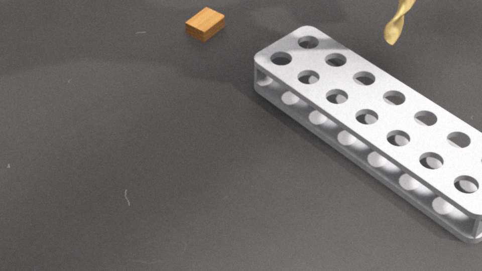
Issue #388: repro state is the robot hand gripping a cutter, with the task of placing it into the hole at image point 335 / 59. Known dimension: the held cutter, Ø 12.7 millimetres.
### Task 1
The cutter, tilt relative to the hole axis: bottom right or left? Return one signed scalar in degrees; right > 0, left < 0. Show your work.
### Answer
Bottom at [388, 39]
30 mm back along its center line: [403, 7]
If it were straight, that would be at [392, 7]
The difference has a component of 10.4 px right
At about 1.39 px/mm, that's 10.4 / 1.39 = 7.5 mm
Its upper end leans asin(7.5 / 30) = 14° that way, so its bottom points left
=> -14
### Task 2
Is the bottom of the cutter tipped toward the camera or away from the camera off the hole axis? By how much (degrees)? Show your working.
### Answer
If it were straight, the cutter would be seen about 52° from end-on
It's seen about 59° from end-on
Its upper end leans 59 - 52 = 7° away from the camera, so its bottom points toward the camera
=> toward, 7°
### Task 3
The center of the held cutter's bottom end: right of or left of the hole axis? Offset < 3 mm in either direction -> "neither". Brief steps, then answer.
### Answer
Bottom at [388, 39], hole at [335, 59]
Gap along the axis ≈ 14.2 mm
Pushed straight in, it lands at [386, 54]
Its miss has a component of 50.2 px right
Scale that way ≈ 1.32 px/mm
Offset = 50.2 / 1.32 = 38.0 mm
=> right
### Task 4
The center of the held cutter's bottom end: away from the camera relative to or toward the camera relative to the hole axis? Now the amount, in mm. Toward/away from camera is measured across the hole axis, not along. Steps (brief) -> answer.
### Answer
Bottom at [388, 39], hole at [335, 59]
Gap along the axis ≈ 14.2 mm
Pushed straight in, it lands at [386, 54]
Its miss has a component of 9.8 px away from the camera
Scale that way ≈ 0.83 px/mm
Offset = 9.8 / 0.83 = 11.8 mm
=> away, 11.8 mm
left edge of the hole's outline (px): [324, 58]
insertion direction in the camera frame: [0.02, 0.71, 0.70]
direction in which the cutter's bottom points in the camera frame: [-0.25, 0.73, 0.64]
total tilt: 16°
